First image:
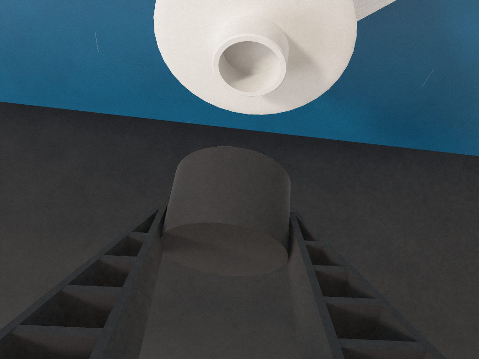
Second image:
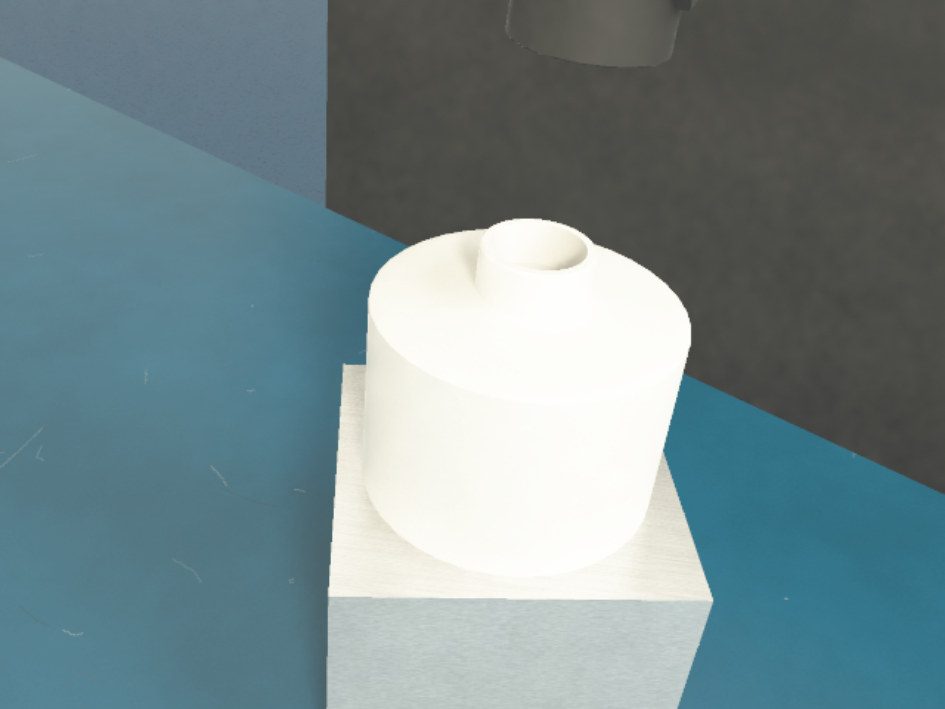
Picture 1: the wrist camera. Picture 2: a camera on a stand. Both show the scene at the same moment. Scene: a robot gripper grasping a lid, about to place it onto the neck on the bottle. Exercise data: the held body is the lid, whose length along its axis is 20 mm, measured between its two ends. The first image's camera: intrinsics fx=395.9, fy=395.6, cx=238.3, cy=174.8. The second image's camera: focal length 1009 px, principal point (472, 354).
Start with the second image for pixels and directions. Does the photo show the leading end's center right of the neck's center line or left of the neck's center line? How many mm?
3.4 mm right
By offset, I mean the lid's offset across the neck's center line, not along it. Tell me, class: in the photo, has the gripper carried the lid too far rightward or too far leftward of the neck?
It has carried it too far rightward.
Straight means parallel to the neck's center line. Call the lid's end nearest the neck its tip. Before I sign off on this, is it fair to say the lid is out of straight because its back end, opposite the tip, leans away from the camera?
Yes
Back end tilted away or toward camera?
away
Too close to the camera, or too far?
Too far.
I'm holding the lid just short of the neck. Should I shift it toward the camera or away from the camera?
I should shift it toward the camera.
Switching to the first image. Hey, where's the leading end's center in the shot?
(233, 181)
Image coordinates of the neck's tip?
(249, 68)
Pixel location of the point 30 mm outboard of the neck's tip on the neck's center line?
(239, 138)
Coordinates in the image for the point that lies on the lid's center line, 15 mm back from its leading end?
(226, 232)
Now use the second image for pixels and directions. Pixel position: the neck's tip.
(539, 245)
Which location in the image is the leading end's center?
(588, 42)
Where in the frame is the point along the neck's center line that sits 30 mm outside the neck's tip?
(560, 102)
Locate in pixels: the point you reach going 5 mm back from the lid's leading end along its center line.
(593, 14)
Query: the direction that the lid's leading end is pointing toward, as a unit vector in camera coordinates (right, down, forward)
[-0.12, 0.84, 0.53]
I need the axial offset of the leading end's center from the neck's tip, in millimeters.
39.9
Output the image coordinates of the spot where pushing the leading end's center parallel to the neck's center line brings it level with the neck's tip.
(557, 235)
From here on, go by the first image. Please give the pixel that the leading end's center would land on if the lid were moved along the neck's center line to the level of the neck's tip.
(246, 83)
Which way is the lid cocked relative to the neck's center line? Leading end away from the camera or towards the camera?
Towards
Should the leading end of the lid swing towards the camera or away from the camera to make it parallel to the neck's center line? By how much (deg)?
2.8° away
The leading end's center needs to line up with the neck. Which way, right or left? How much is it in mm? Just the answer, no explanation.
0.1 mm right
